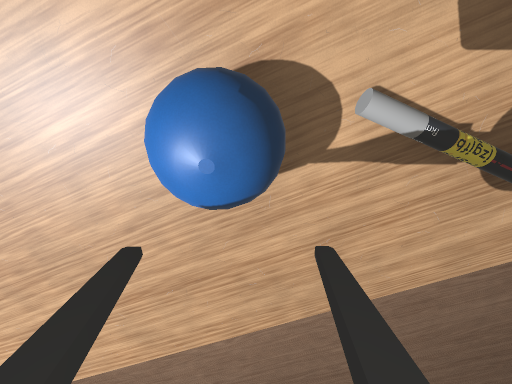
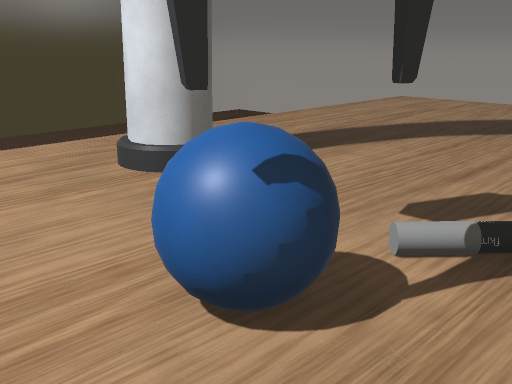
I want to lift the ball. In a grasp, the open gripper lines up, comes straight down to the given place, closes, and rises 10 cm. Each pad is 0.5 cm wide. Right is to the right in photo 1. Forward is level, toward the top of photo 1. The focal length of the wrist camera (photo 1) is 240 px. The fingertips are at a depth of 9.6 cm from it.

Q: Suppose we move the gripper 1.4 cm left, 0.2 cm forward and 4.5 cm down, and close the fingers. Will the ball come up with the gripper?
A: No

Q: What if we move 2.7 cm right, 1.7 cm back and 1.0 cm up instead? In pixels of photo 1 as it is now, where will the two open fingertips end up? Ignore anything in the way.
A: (208, 300) and (382, 300)

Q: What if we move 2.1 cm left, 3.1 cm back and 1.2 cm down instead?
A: (123, 283) and (261, 283)
